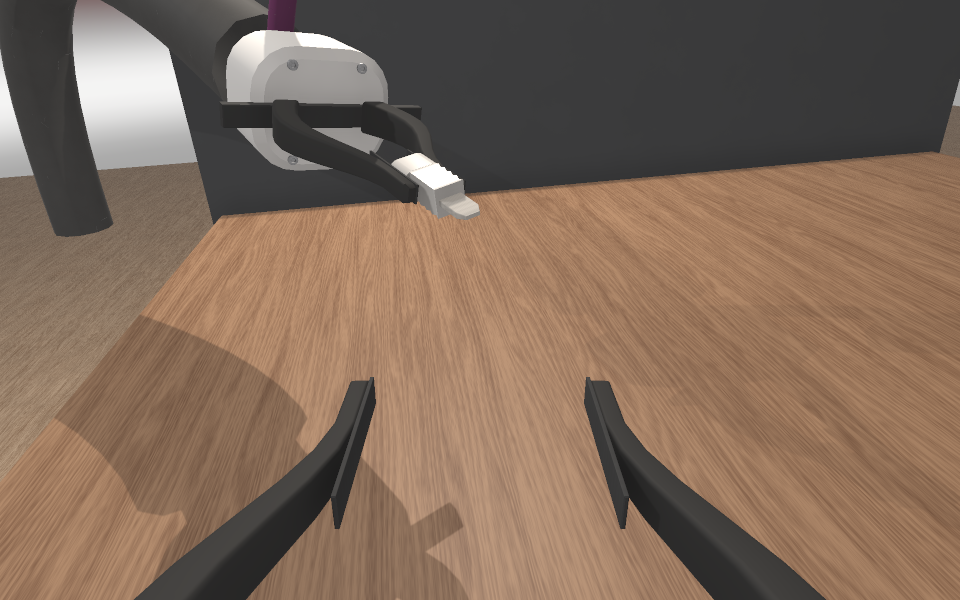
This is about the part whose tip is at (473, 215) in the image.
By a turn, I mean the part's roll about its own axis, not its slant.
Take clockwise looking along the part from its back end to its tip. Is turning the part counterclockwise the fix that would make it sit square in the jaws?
yes
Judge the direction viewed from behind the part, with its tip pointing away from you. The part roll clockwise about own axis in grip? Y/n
yes
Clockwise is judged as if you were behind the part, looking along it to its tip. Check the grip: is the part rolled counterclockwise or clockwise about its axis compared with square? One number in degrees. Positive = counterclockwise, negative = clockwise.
-16
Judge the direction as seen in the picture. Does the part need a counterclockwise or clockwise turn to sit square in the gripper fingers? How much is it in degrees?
clockwise, 16°
